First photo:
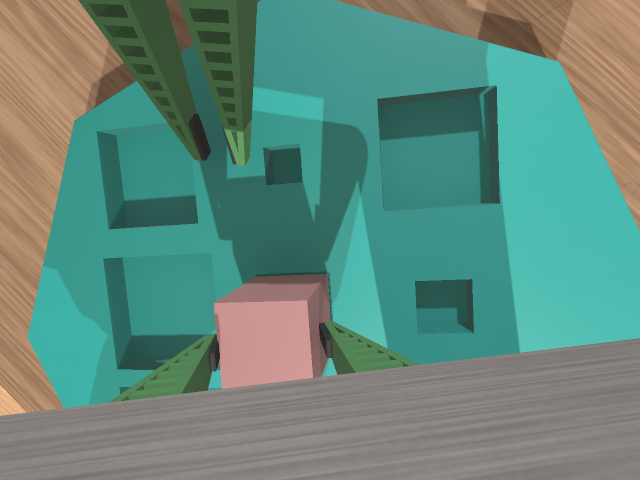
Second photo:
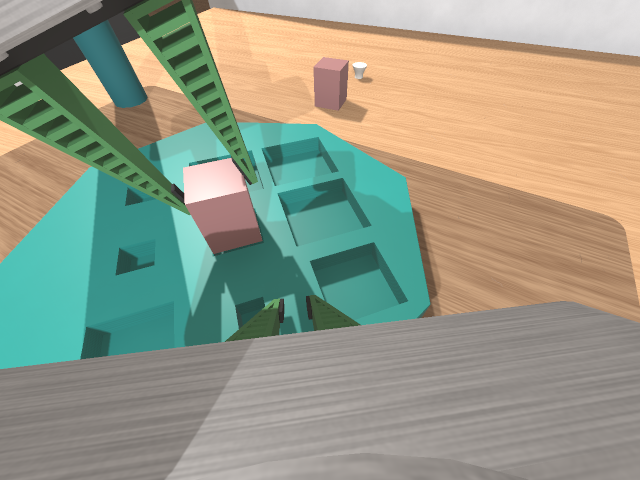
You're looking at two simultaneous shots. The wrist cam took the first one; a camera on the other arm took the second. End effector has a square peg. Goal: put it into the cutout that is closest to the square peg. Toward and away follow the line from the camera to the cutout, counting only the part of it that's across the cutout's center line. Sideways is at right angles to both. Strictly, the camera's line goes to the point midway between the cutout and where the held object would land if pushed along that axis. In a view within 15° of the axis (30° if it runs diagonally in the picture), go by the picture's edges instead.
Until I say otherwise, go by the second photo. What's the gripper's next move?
It's lined up and straight, so push it straight in.
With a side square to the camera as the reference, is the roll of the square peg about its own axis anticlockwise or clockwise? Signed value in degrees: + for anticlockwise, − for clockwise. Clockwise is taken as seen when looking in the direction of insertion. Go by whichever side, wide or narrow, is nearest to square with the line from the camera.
-8
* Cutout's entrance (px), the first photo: (294, 310)
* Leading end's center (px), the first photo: (293, 311)
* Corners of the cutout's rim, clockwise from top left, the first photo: (256, 275), (328, 273), (333, 345), (262, 346)
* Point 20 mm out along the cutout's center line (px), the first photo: (283, 323)
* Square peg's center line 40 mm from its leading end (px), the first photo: (269, 341)
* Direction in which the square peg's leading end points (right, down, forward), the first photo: [0.17, -0.11, 0.98]
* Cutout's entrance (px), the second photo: (235, 230)
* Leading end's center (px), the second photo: (234, 229)
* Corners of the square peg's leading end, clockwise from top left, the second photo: (209, 219), (253, 208), (262, 240), (213, 254)
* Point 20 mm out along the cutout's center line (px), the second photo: (227, 212)
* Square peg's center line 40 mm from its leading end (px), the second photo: (218, 188)
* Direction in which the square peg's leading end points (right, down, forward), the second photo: [0.01, 0.61, 0.79]
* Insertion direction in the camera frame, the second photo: [0.01, 0.61, 0.79]
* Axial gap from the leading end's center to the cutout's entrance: 1.3 mm
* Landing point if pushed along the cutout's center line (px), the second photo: (235, 230)
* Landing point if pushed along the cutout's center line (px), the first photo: (294, 310)
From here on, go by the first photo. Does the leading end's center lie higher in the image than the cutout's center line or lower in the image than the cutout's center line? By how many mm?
0.0 mm
